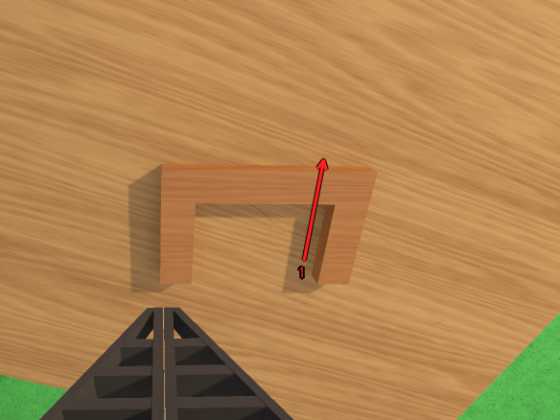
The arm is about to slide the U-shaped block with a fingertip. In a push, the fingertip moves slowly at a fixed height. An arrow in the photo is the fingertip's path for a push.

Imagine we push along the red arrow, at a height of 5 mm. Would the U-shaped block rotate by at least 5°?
Yes.
